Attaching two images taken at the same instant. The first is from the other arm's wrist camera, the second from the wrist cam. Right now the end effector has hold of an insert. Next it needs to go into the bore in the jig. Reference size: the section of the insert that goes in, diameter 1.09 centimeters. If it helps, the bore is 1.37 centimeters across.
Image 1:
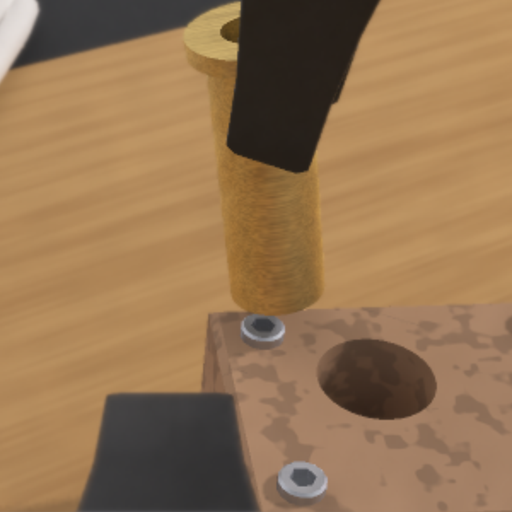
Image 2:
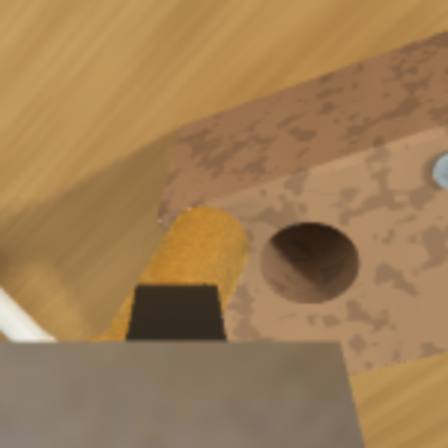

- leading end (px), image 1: (277, 288)
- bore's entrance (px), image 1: (376, 378)
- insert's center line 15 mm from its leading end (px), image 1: (267, 174)
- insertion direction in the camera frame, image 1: [-0.06, 0.73, 0.68]
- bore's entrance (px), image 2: (309, 264)
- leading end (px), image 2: (209, 242)
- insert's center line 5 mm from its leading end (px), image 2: (198, 263)
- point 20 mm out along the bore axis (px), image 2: (310, 359)
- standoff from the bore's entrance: 4.9 mm
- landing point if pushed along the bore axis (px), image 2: (212, 223)
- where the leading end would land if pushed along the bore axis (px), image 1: (272, 320)

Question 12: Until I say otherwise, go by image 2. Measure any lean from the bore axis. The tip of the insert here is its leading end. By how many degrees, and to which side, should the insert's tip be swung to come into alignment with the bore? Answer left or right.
11 degrees, left

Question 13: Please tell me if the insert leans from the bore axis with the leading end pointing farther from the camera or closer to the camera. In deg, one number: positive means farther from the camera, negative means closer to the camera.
1

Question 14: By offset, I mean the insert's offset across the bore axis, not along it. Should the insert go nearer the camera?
No

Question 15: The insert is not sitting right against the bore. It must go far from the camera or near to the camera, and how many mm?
Far from the camera, by 5.7 mm.
